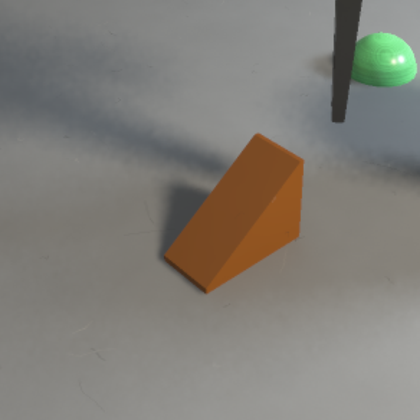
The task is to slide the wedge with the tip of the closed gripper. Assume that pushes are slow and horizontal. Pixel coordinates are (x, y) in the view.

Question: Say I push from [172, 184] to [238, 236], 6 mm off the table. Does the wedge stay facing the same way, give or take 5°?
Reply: No.
